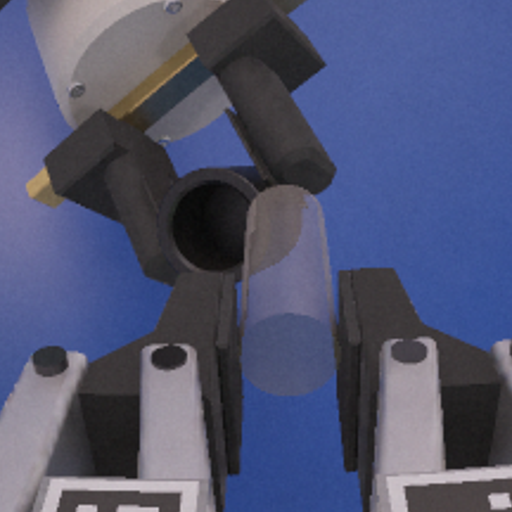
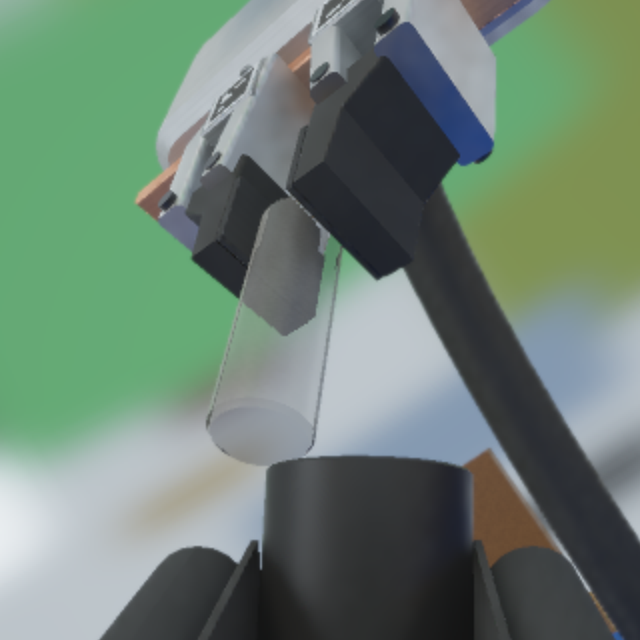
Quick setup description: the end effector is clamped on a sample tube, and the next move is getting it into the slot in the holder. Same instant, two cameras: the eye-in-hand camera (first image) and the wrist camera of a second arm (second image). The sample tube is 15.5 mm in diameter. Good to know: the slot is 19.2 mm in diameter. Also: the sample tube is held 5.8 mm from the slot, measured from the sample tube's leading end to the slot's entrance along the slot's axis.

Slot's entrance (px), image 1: (211, 228)
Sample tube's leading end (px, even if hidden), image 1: (285, 217)
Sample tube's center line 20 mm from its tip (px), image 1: (286, 266)
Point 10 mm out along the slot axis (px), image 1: (195, 232)
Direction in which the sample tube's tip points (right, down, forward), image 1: [-0.02, -0.44, 0.90]
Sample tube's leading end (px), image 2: (259, 438)
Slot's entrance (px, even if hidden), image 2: (370, 472)
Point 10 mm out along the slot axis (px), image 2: (371, 396)
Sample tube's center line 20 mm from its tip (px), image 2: (280, 338)
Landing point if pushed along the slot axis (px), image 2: (257, 479)
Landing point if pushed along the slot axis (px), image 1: (292, 215)

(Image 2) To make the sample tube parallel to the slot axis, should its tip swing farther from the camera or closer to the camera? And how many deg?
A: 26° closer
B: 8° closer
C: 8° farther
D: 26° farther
D

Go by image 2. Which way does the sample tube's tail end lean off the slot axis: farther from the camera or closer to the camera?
Farther

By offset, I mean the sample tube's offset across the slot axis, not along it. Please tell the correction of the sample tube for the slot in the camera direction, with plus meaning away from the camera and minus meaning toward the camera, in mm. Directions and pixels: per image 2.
-10 mm

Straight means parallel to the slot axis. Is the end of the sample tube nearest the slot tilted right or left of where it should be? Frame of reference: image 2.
left

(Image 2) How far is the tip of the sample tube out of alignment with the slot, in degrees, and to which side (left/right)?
5 degrees, left

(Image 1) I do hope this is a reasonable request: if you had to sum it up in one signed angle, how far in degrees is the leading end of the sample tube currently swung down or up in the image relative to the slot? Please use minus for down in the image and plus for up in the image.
+25°

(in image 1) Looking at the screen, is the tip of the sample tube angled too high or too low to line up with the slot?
Too high
